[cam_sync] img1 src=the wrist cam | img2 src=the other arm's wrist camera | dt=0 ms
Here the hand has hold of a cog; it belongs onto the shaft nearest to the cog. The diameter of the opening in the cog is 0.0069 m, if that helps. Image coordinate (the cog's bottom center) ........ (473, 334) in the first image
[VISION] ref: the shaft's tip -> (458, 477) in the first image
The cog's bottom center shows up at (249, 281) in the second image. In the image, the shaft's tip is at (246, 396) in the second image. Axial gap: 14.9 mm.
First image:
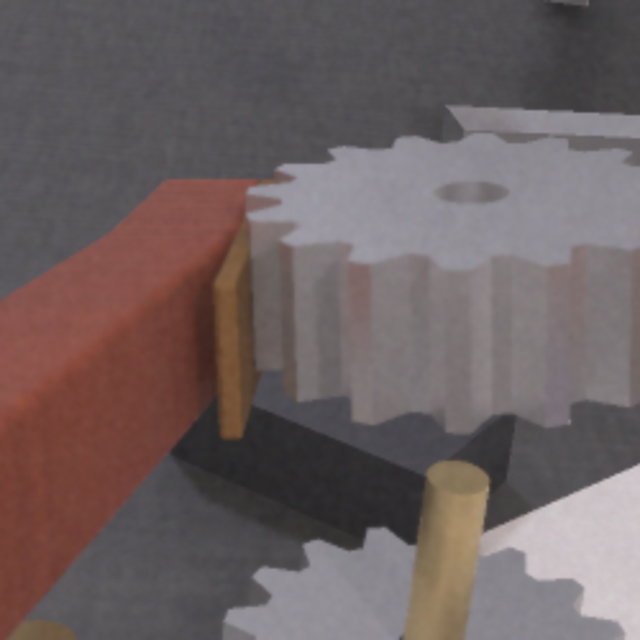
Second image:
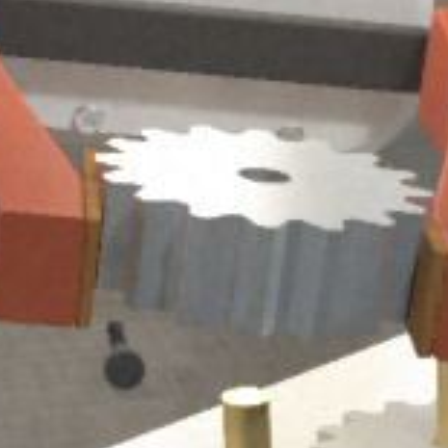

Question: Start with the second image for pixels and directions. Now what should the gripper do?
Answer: Tilt the cog's rear end 8° left and 3° away from the camera, pivoting on its bottom. Move the cog 0.6 mm left. Then push it straight on.
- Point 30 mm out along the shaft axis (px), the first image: (502, 181)
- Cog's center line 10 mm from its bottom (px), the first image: (472, 230)
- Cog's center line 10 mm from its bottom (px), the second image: (259, 204)
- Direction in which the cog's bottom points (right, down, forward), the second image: [-0.09, 0.91, 0.40]
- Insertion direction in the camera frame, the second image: [0.05, 0.94, 0.35]
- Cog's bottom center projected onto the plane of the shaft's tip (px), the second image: (251, 396)
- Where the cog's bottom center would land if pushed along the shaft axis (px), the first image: (451, 476)

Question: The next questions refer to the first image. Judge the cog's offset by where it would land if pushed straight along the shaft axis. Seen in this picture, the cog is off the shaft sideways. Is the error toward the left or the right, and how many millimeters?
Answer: Toward the left, 0.6 mm

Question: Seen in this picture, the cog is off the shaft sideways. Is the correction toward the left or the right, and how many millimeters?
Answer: Toward the right, 0.6 mm
